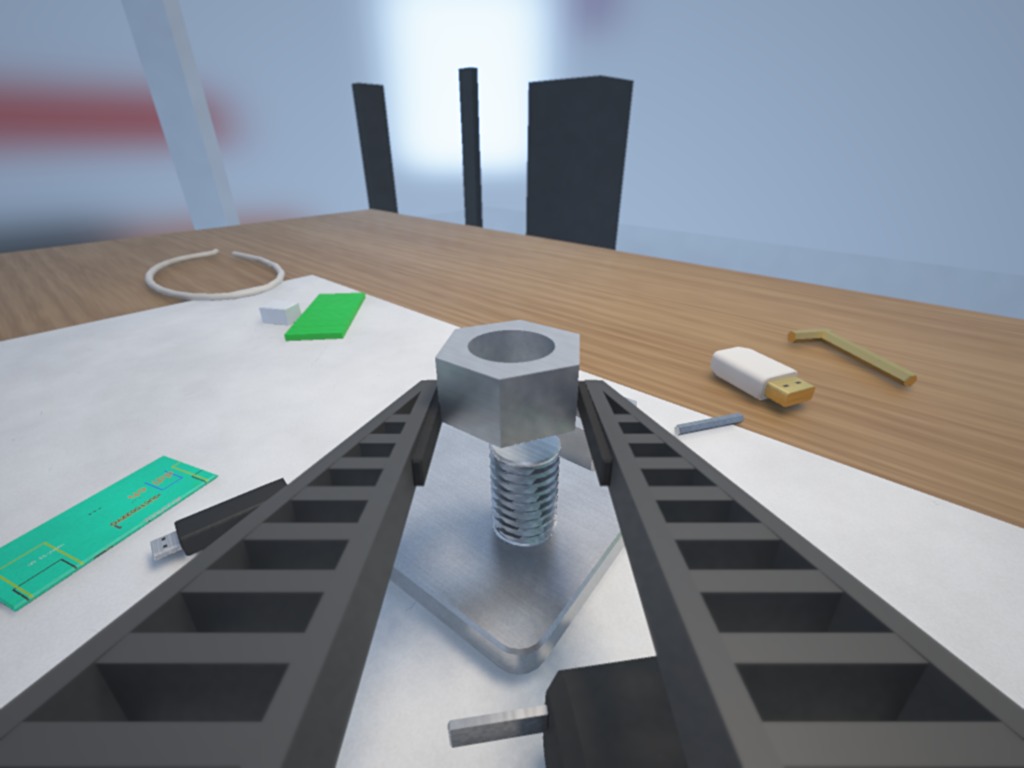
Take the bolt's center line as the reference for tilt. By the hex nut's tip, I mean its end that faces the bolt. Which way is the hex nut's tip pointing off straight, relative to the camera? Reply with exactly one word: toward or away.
toward
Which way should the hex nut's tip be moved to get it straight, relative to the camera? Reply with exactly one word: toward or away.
away
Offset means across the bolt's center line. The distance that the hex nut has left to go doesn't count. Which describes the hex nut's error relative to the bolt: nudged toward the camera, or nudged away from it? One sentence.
It's nudged toward the camera.
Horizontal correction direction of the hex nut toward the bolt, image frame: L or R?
R
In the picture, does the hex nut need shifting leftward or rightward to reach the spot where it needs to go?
It needs shifting rightward.
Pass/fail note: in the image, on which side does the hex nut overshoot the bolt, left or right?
Left
